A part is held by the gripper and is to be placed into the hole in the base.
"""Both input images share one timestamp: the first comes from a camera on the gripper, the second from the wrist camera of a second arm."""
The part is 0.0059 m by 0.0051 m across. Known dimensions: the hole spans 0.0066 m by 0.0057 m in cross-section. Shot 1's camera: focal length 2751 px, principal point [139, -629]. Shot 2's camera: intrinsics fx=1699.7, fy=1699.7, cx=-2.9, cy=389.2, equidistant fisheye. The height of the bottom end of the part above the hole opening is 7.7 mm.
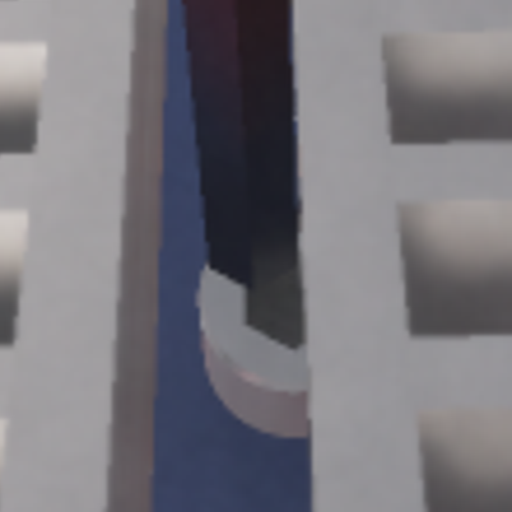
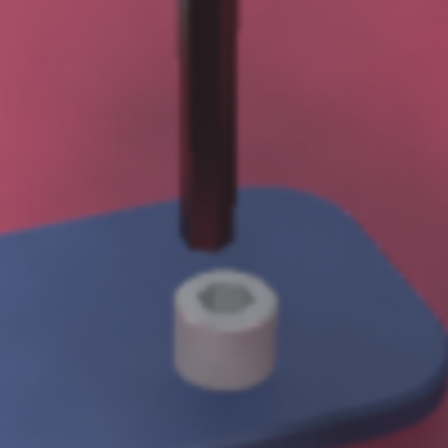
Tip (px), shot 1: [252, 244]
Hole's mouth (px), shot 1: [291, 296]
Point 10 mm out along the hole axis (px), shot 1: [288, 229]
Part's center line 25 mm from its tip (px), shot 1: [240, 52]
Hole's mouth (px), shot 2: [225, 298]
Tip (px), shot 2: [207, 240]
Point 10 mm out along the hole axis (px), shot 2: [226, 218]
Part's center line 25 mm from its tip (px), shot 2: [208, 24]
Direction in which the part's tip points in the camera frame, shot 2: [0.06, 0.79, 0.61]
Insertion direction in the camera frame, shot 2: [0.07, 0.79, 0.61]
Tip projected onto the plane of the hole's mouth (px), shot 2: [207, 301]
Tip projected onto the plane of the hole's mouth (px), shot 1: [256, 294]
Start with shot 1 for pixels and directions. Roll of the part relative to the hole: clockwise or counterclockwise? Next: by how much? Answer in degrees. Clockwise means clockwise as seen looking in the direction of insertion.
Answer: 0 degrees
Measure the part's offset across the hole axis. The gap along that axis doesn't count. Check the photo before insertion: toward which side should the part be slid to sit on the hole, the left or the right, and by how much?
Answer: The right, 2.1 mm
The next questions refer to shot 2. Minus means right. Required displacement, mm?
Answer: -2.0 mm
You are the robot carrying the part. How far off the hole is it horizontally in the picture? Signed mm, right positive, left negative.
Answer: -2.0 mm
